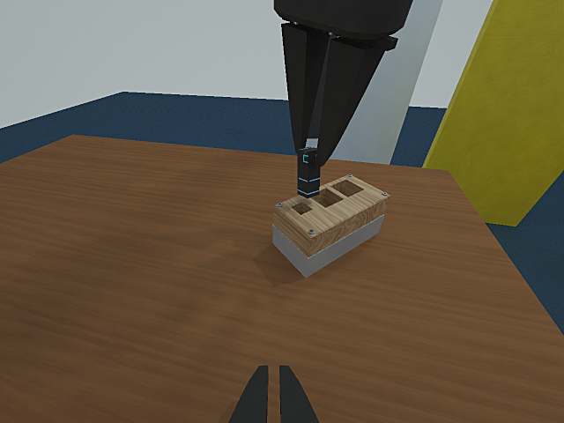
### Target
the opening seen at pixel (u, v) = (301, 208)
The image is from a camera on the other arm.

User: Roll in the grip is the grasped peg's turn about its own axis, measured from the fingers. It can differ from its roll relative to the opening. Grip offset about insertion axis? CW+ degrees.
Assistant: +10°

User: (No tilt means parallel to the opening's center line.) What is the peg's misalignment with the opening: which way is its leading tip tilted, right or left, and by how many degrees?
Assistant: Right, 4 degrees

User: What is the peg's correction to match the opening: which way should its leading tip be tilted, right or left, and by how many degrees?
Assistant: Left, 4 degrees

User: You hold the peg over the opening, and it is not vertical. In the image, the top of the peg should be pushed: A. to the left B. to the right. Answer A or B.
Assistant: B

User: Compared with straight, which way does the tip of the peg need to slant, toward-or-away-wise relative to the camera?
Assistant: Away from the camera

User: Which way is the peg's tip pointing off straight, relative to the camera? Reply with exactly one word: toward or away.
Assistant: toward

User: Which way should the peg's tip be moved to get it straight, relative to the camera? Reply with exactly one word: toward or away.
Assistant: away

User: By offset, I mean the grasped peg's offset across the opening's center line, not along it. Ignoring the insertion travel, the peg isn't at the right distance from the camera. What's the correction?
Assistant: Bring it closer to the camera.

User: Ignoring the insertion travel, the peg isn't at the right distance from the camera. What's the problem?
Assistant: It's too far from the camera.

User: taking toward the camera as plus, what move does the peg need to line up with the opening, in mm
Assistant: +15 mm

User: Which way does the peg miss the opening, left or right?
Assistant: right

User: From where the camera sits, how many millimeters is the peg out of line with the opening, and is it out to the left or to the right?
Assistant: 6 mm, to the right

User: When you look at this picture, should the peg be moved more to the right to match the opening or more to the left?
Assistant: left
